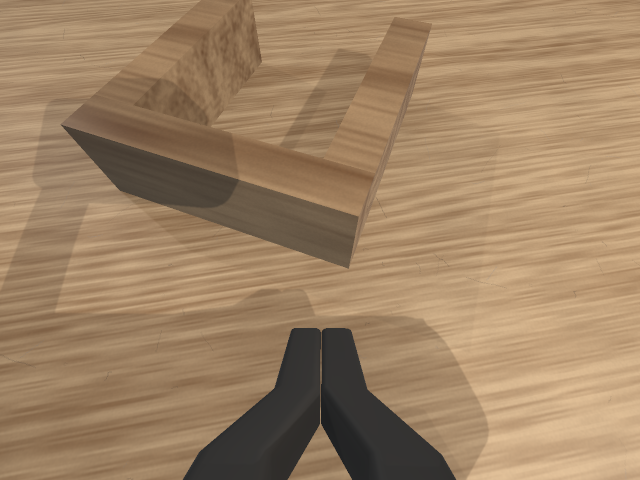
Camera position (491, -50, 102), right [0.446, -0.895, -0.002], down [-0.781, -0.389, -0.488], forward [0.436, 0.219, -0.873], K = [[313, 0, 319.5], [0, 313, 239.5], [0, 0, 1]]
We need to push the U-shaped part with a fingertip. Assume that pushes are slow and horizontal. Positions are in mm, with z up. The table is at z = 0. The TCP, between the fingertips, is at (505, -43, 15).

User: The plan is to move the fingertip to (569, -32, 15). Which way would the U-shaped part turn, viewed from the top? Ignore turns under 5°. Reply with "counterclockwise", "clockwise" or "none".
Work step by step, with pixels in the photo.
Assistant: The push goes from (321, 348) to (372, 170).
In the photo, it goes mostly up.
The center of mass is at (264, 124).
The push's line passes right of the center of mass.
Pushing up, right of the center of mass, turns it counterclockwise.
Answer: counterclockwise

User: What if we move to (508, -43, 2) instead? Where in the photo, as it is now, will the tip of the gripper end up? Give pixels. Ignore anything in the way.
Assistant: (324, 350)

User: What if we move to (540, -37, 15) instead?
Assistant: (353, 237)
